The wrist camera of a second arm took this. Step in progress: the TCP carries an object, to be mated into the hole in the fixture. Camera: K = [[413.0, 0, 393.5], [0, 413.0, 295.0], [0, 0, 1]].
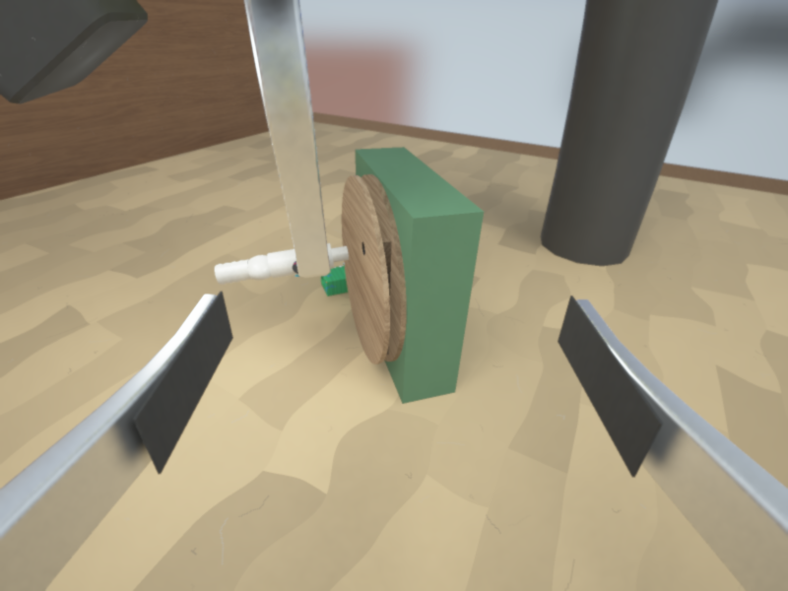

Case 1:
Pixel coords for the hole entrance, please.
[363, 248]

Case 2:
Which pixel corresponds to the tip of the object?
[347, 252]

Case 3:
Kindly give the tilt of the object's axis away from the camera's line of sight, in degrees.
87.9

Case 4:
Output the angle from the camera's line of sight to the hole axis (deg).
78.4

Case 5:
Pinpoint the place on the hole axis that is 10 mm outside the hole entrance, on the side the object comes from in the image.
[343, 250]

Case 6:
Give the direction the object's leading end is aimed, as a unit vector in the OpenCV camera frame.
[0.98, -0.18, 0.13]

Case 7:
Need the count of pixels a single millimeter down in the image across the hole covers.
2.0

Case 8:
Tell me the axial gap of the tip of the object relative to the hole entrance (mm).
8.7

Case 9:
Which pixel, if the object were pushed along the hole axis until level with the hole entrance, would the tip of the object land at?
[365, 250]

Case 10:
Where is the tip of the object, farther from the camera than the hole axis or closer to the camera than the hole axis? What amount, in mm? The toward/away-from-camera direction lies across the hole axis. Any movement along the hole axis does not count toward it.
Can't tell exactly from this view: probably between 12.0 mm closer and 1.0 mm closer. I'd look again from closer, or from another side.

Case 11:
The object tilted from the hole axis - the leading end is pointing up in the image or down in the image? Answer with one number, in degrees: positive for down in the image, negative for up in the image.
-3.3

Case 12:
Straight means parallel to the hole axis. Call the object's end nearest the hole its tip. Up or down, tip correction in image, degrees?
Down 3.3°

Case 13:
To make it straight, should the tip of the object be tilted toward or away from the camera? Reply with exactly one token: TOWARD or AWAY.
AWAY
